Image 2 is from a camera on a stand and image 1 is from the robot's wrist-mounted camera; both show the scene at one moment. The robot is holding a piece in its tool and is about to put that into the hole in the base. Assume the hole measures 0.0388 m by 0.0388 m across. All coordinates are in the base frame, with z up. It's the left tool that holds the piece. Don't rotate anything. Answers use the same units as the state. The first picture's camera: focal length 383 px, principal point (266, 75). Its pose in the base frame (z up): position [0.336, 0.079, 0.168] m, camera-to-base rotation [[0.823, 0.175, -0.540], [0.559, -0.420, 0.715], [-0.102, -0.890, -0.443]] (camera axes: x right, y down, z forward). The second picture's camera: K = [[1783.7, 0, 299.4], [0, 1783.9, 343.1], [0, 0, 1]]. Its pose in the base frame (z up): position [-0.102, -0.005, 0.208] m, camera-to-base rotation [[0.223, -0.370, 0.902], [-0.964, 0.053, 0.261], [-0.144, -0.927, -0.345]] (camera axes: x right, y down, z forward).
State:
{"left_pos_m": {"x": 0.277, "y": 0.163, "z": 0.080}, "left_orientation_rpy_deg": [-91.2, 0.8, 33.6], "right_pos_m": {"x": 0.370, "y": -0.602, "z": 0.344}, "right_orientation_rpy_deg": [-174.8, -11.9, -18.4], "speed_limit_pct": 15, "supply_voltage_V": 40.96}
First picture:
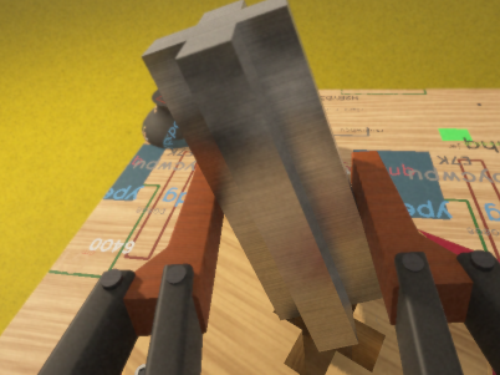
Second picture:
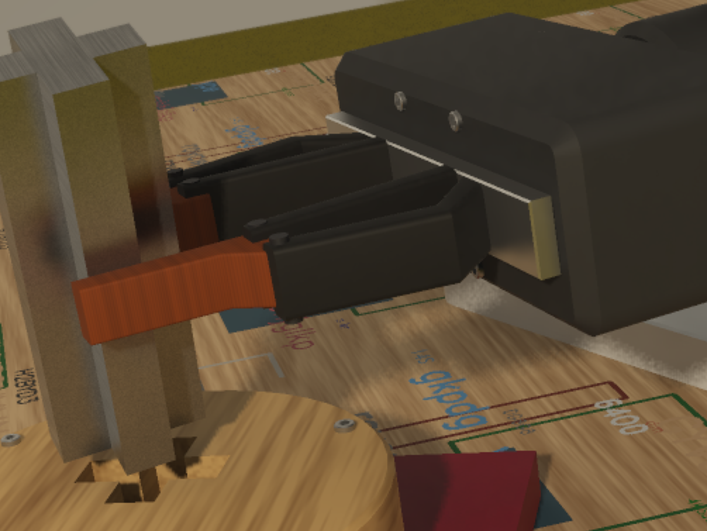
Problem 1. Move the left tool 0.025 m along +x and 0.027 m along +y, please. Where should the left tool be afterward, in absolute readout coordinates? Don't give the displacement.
{"x": 0.302, "y": 0.190, "z": 0.080}
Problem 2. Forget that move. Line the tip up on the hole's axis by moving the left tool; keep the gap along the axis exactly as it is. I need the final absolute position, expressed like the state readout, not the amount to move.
{"x": 0.277, "y": 0.159, "z": 0.080}
